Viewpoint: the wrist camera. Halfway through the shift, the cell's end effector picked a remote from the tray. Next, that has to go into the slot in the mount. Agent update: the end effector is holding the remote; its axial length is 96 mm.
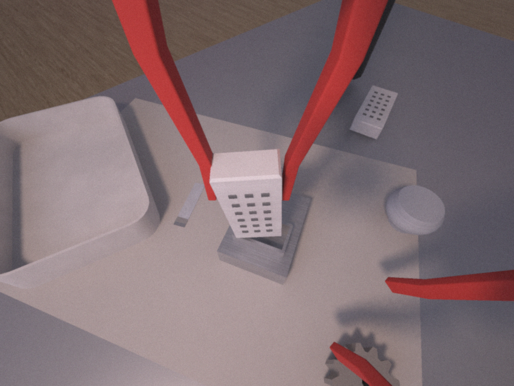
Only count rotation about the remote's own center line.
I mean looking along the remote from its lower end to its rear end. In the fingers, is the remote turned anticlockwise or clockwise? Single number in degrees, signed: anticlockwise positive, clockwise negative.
0
